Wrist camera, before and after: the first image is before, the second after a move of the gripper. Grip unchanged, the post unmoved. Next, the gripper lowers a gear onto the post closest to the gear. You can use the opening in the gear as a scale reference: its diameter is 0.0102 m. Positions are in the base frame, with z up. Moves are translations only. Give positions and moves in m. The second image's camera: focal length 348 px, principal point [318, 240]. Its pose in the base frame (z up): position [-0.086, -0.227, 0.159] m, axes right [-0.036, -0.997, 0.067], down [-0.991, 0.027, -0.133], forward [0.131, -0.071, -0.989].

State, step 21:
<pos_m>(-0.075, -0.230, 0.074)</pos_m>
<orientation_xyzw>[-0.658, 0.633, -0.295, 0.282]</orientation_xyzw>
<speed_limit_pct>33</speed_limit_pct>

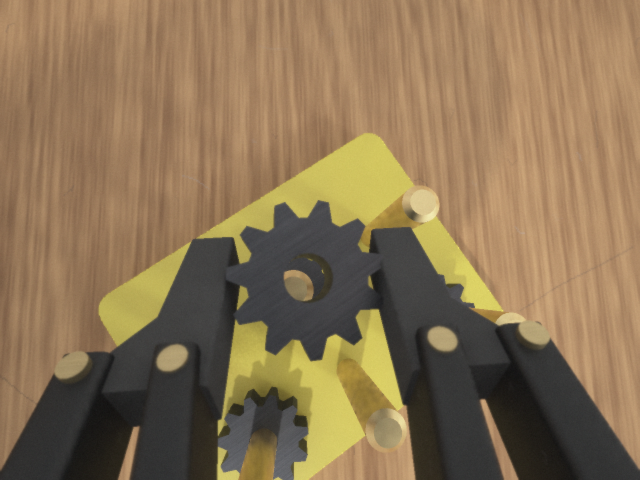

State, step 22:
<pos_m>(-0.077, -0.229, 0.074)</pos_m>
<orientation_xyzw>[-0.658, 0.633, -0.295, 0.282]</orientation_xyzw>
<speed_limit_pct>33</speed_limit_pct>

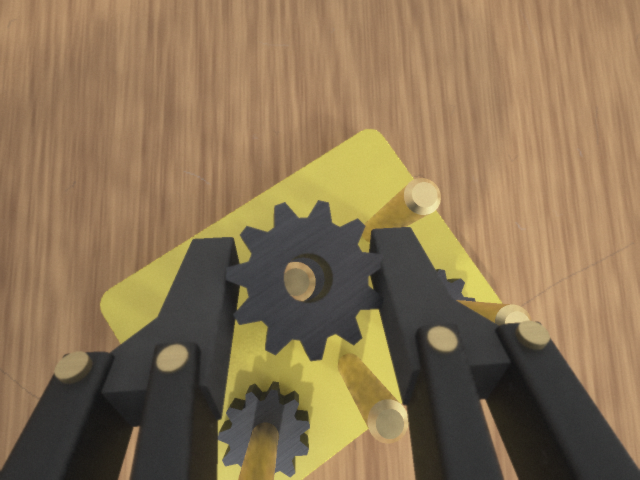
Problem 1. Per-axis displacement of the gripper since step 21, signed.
(-0.002, 0.001, 0.000)
